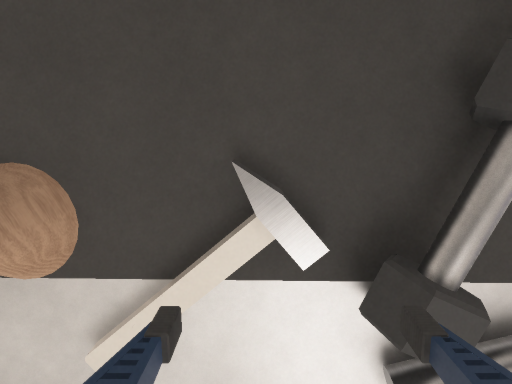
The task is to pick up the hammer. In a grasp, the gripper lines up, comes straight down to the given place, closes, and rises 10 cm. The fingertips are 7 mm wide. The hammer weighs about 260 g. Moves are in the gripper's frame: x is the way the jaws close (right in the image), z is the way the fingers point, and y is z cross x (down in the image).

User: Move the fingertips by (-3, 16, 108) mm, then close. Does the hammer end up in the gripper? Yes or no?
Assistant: No
